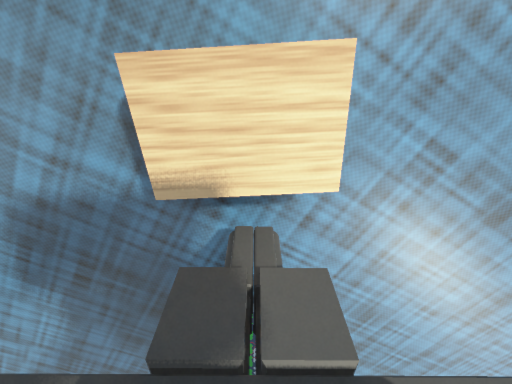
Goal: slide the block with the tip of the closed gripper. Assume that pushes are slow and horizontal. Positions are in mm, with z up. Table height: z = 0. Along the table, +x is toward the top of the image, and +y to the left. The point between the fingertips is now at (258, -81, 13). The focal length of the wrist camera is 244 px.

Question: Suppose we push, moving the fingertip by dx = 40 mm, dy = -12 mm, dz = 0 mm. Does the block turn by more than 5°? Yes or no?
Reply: Yes
